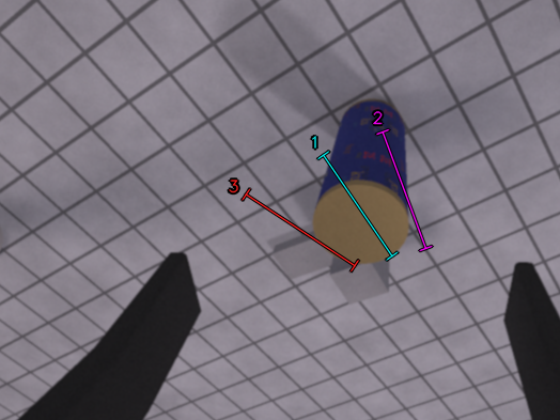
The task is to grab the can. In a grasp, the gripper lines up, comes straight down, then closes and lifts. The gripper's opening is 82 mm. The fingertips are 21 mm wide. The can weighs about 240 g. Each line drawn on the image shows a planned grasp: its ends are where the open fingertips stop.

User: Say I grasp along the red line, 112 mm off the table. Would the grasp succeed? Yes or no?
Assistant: No
